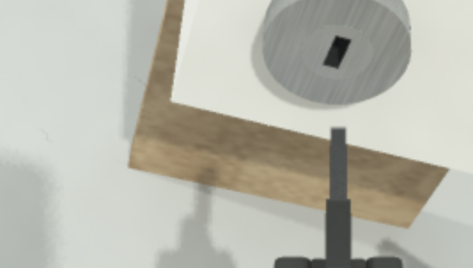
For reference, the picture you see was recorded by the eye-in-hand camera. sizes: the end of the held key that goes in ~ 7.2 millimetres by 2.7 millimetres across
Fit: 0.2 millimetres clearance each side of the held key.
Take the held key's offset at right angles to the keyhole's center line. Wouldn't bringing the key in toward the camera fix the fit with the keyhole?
No
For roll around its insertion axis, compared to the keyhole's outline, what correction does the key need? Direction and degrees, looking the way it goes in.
Clockwise 19.2°
